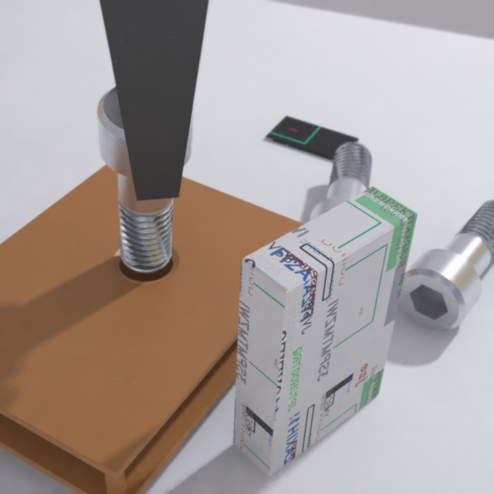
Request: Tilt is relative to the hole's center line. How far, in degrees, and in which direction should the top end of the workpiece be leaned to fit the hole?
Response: 2° to the left

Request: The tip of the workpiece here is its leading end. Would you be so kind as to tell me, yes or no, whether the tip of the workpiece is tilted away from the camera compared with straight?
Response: Yes

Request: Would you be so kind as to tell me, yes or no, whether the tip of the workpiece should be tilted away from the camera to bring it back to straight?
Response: No

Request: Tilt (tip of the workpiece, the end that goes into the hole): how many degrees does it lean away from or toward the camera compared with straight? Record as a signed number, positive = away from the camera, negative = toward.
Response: 9°
